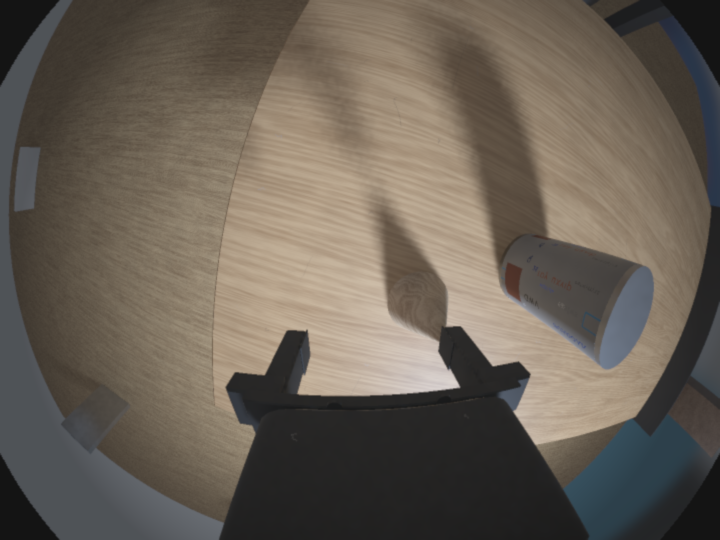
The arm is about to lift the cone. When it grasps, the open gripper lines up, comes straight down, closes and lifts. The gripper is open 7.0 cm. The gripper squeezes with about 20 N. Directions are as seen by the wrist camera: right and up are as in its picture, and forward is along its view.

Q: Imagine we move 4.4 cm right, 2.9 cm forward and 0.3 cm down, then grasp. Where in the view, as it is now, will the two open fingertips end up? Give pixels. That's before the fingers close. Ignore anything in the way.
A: (386, 334) and (484, 328)

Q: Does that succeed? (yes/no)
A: yes

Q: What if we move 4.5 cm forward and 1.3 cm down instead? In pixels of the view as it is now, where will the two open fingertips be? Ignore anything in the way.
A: (322, 342) and (419, 339)

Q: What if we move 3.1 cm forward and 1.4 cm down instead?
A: (319, 349) and (424, 346)

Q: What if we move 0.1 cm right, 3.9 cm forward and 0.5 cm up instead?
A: (322, 318) and (424, 316)

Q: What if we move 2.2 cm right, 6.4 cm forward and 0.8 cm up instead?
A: (354, 309) and (442, 307)

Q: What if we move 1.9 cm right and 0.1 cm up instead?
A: (344, 341) and (470, 334)

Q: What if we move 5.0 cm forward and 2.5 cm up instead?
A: (322, 289) and (419, 287)
